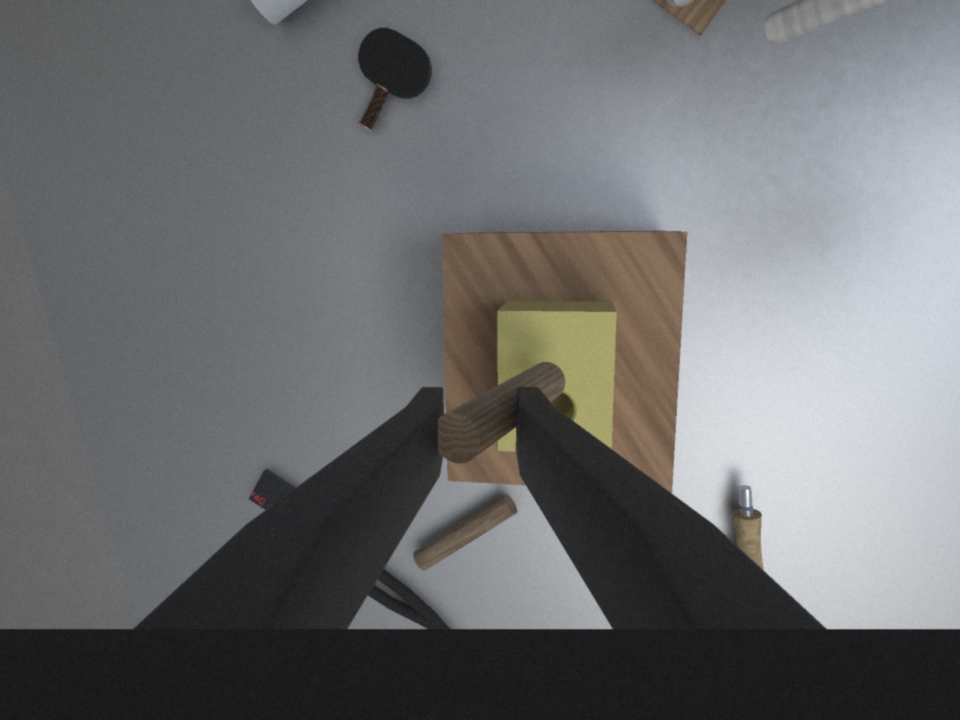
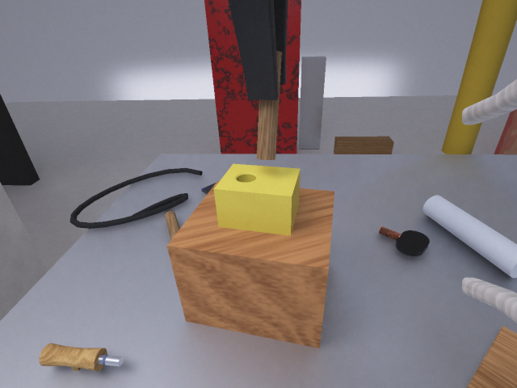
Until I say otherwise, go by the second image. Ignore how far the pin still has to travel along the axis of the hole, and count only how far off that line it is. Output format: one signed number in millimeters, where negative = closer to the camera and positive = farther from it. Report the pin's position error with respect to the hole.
-1.7
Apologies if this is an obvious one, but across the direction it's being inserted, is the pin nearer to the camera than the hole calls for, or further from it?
nearer
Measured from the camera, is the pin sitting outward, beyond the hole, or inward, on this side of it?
Inward
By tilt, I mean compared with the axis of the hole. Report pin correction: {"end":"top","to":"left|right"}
{"end":"top","to":"left"}
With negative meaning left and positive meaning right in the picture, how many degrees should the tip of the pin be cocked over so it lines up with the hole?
5°
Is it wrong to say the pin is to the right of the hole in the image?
No
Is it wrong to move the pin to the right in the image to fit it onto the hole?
Yes
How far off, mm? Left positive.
-12.8 mm
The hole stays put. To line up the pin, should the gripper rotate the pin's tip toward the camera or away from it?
Rotate the tip 15° away from the camera.
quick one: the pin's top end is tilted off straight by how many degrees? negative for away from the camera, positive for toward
-15°
